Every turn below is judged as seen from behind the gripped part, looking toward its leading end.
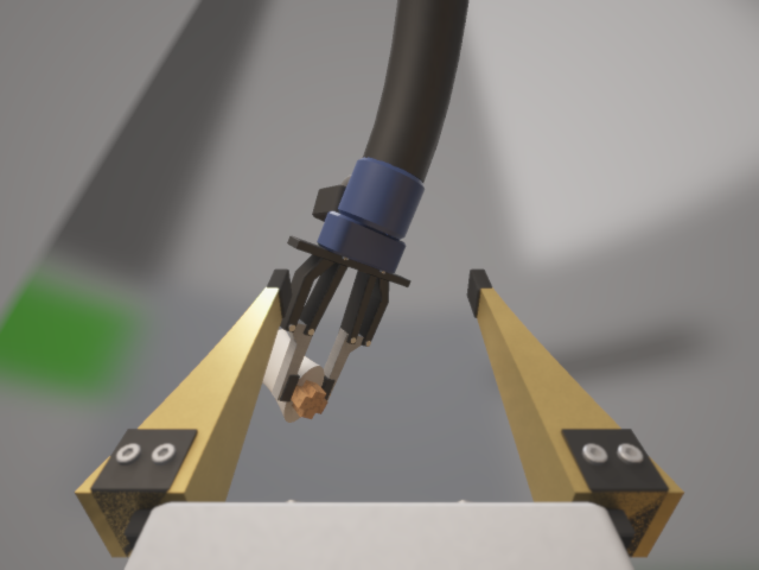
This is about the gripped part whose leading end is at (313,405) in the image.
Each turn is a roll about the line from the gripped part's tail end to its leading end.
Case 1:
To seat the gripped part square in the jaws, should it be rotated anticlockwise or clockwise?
Clockwise
